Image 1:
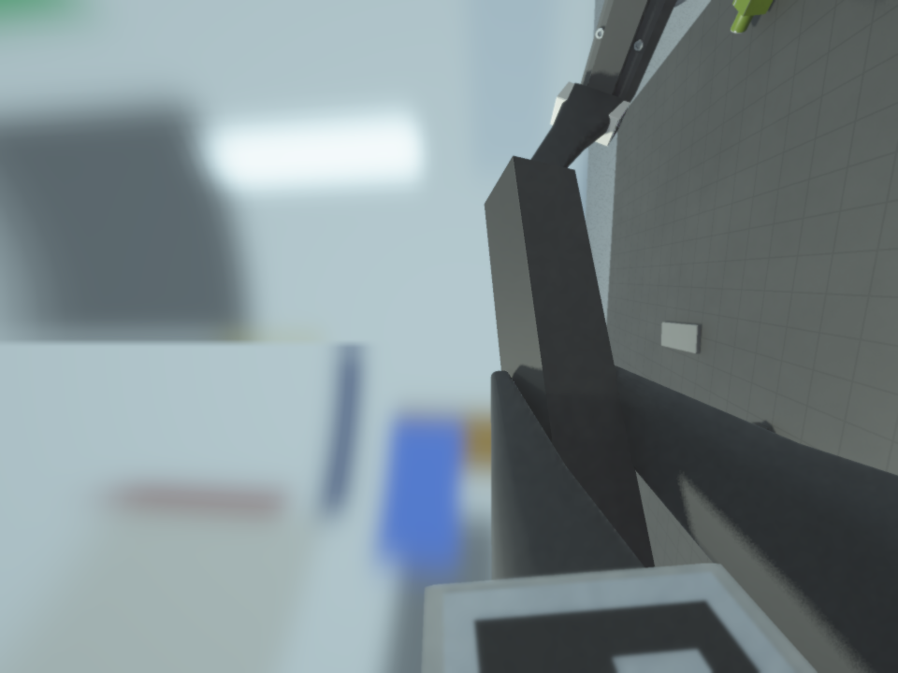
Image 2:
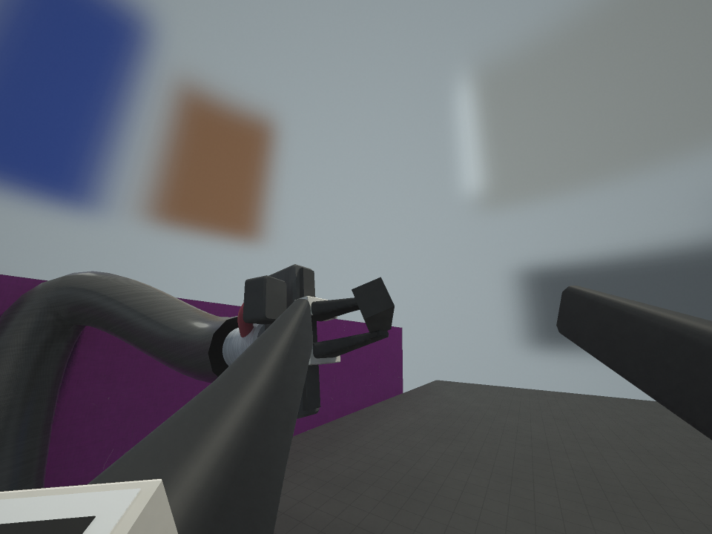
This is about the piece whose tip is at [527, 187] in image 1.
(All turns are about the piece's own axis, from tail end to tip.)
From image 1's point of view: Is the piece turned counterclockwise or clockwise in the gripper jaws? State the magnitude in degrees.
16.5 deg clockwise

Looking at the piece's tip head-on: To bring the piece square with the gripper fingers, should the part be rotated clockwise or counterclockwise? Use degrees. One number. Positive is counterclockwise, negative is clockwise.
-16.5
